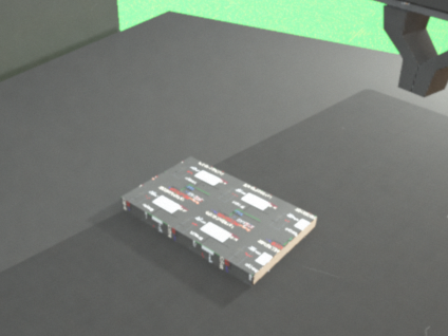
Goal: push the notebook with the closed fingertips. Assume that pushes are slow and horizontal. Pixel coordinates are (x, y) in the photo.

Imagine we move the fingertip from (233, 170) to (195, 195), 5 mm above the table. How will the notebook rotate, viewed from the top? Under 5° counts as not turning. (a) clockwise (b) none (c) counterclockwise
c
